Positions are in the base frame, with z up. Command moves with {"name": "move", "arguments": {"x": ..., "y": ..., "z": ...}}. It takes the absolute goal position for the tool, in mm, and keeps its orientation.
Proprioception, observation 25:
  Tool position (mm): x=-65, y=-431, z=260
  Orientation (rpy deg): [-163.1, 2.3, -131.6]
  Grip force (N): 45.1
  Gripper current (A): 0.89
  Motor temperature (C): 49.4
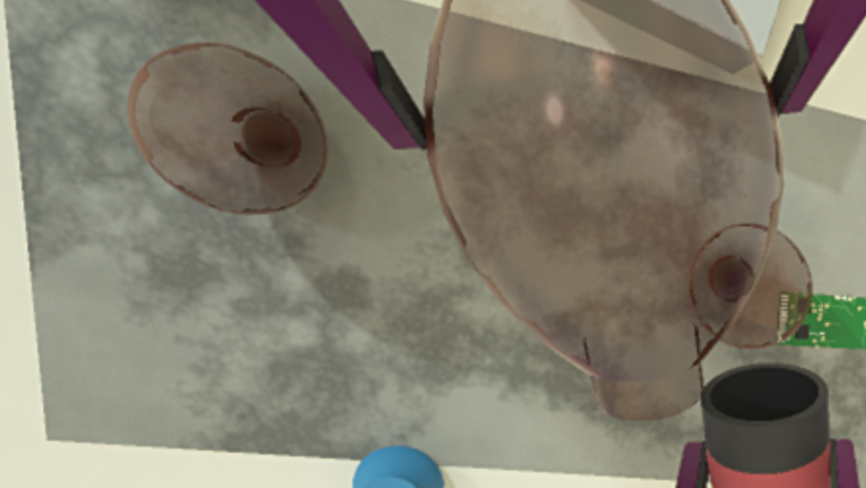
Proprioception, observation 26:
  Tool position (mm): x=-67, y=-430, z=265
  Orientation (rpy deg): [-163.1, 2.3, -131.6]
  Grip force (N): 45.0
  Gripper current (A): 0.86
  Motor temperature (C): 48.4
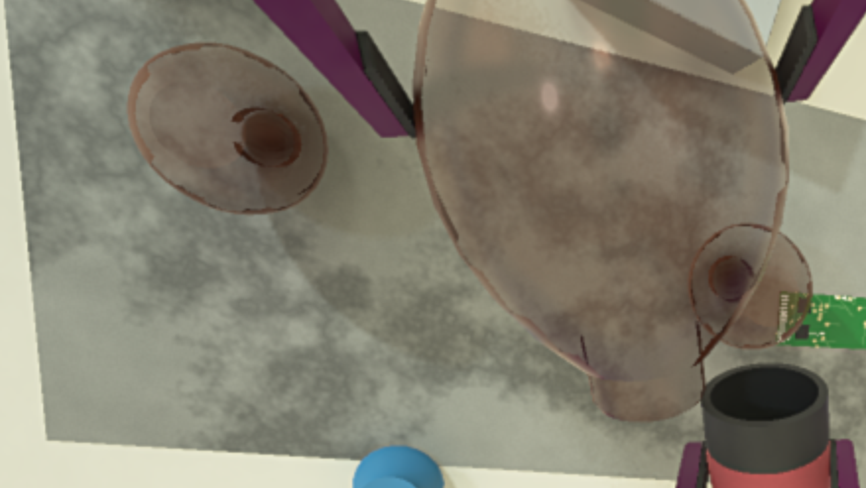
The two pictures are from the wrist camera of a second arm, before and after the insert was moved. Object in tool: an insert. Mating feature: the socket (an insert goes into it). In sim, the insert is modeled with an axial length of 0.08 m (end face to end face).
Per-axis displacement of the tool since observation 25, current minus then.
x=-2, y=1, z=5
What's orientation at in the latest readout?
[-163.1, 2.3, -131.6]
